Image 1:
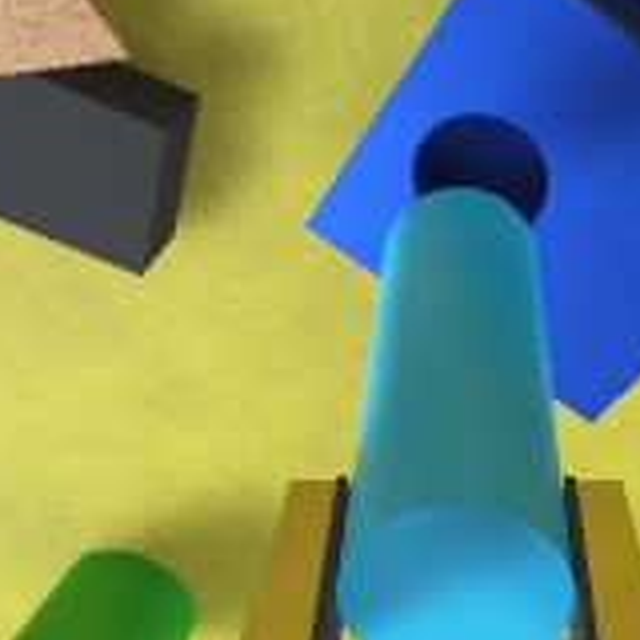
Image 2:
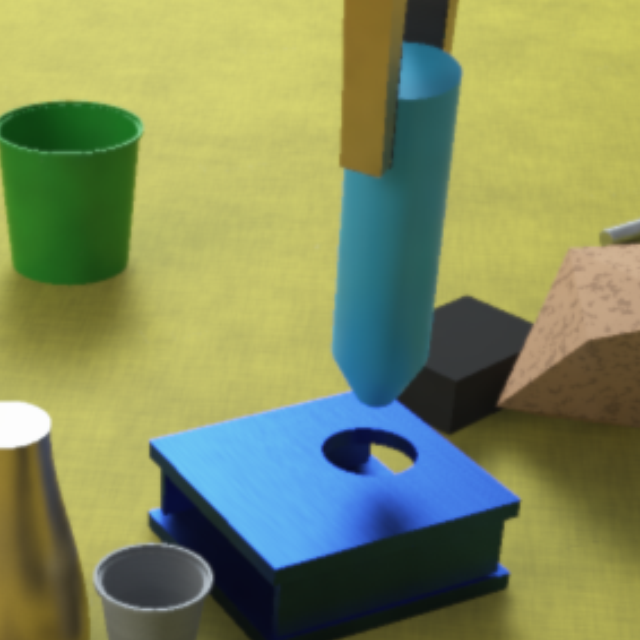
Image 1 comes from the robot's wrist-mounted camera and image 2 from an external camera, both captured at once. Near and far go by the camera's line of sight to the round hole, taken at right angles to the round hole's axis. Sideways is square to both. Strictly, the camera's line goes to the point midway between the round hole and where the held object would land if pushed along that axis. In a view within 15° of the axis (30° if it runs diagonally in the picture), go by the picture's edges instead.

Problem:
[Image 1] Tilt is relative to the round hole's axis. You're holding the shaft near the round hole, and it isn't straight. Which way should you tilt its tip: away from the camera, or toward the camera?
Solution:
toward
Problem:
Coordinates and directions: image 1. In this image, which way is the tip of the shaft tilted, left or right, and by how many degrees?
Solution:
Left, 9 degrees
